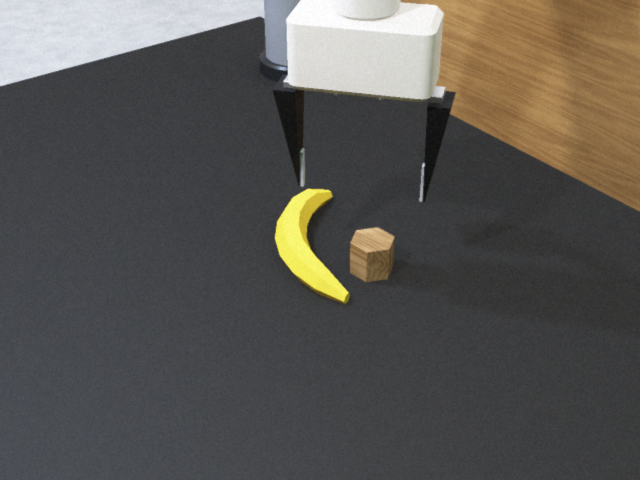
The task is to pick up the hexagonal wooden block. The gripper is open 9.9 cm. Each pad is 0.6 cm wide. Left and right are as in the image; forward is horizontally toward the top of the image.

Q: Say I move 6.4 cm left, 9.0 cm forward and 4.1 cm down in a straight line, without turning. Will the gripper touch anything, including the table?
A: No.
